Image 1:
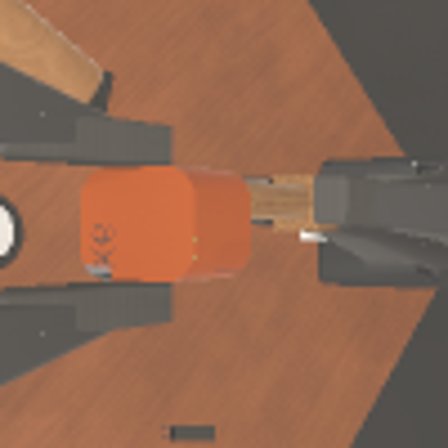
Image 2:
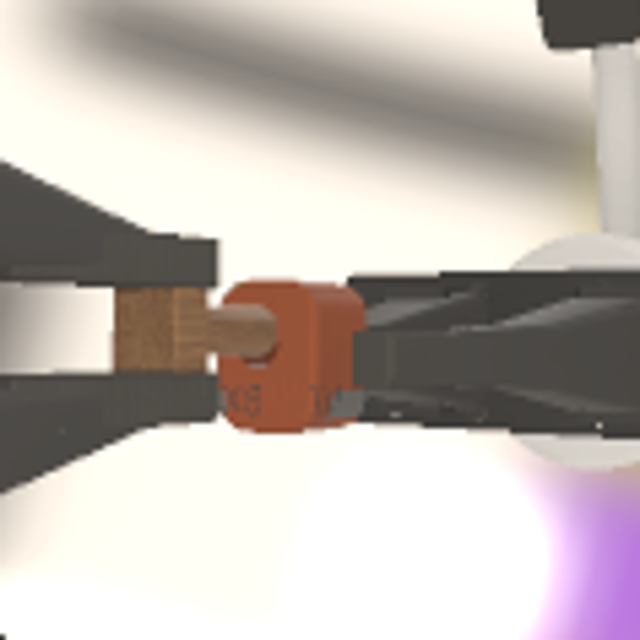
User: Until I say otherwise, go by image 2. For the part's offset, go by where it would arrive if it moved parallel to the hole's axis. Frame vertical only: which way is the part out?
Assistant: Toward the top
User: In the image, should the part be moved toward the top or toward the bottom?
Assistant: Bottom
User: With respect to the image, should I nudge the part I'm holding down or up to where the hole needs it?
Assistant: down
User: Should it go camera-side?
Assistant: No.
